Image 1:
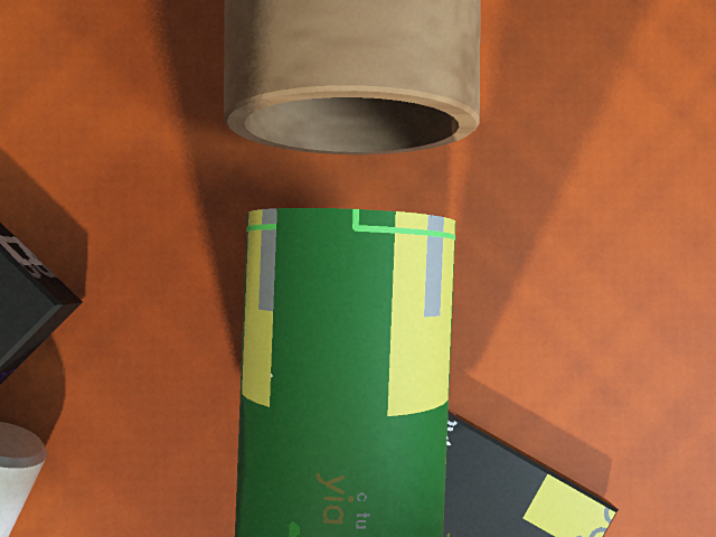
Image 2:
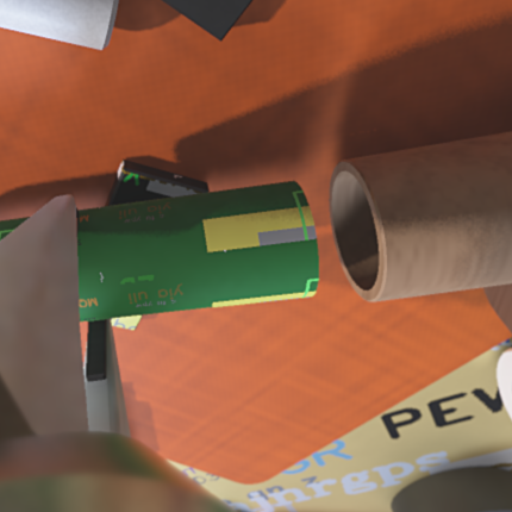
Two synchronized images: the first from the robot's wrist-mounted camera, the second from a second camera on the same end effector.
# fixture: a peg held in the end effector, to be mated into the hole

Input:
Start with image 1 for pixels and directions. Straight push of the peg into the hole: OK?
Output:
Yes. It's lined up and straight, so slide it straight in.
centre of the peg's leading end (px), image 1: [351, 219]
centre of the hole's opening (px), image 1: [352, 129]
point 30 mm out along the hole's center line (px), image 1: [350, 371]
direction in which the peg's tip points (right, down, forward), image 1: [0.04, -1.00, -0.01]
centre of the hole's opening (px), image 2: [353, 230]
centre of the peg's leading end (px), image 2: [300, 238]
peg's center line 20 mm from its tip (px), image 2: [208, 249]
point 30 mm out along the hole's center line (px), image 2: [214, 251]
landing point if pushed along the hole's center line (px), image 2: [352, 230]
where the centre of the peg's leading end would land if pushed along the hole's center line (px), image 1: [352, 130]
